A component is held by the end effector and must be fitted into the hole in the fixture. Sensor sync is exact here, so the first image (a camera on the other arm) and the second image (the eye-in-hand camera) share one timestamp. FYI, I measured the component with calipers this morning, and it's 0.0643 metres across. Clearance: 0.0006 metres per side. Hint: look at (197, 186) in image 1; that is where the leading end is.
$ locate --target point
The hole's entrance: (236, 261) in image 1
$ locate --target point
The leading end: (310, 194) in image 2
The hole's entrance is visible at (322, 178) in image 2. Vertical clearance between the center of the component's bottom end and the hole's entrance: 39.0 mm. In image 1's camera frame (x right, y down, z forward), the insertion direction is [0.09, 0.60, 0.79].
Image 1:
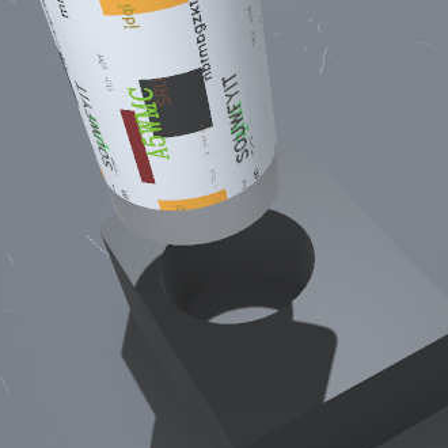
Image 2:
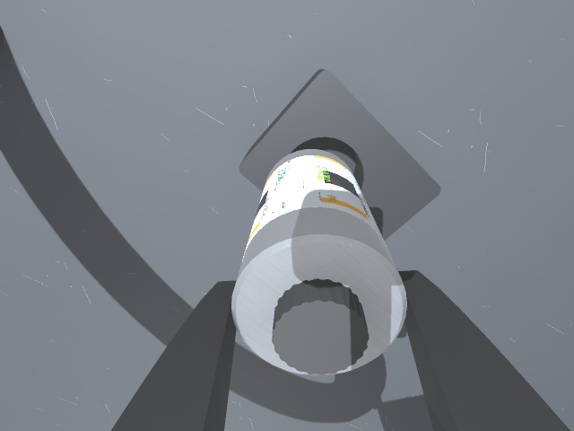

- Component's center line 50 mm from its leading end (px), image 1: (171, 74)
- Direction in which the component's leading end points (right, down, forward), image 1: [0.09, 0.60, 0.79]
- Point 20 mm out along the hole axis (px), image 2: (324, 186)
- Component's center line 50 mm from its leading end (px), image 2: (312, 224)
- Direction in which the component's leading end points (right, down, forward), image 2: [0.03, -0.42, 0.91]
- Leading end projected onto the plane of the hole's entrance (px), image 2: (309, 177)
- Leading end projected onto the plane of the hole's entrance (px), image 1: (213, 255)

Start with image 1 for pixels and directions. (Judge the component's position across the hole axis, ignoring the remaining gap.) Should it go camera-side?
Yes.

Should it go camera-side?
Yes.

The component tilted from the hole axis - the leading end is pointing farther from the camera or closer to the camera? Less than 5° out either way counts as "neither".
neither
